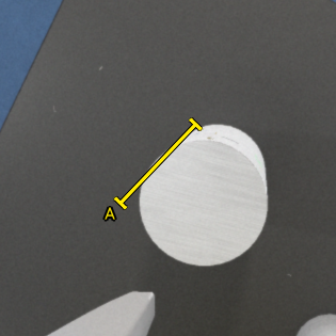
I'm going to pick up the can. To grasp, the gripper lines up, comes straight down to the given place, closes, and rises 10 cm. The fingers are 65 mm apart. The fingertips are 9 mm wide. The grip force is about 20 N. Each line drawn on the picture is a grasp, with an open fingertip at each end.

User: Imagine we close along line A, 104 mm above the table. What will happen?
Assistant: It slips out as the fingers close.
